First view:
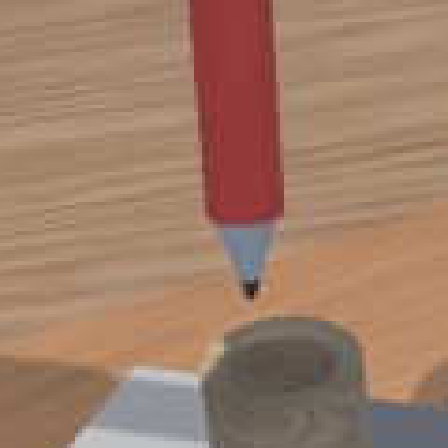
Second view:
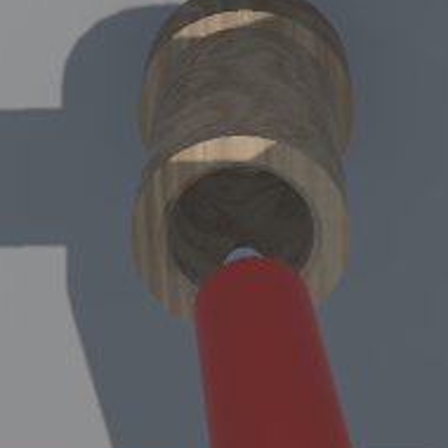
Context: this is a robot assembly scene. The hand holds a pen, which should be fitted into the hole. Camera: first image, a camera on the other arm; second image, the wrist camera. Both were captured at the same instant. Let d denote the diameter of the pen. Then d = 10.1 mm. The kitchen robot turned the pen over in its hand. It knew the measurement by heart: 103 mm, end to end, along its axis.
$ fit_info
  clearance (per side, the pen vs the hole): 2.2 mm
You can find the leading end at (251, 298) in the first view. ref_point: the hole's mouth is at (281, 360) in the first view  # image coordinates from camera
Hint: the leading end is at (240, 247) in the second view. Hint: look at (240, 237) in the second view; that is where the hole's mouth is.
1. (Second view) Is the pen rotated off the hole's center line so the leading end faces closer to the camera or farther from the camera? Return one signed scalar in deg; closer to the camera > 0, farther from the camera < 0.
-1

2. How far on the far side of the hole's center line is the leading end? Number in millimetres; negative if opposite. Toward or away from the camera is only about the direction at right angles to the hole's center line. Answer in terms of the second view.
-3.3

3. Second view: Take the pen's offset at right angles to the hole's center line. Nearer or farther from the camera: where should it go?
farther

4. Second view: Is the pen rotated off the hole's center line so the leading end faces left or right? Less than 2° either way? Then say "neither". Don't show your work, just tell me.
Left
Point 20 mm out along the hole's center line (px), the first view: (266, 226)
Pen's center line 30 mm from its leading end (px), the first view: (235, 77)
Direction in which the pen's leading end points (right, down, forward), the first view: [0.04, 0.94, 0.34]
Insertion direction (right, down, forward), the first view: [0.08, 0.90, 0.43]
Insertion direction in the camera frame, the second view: [-0.02, -0.31, 0.95]
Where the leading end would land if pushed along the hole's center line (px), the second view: (241, 206)
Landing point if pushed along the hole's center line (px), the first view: (258, 356)
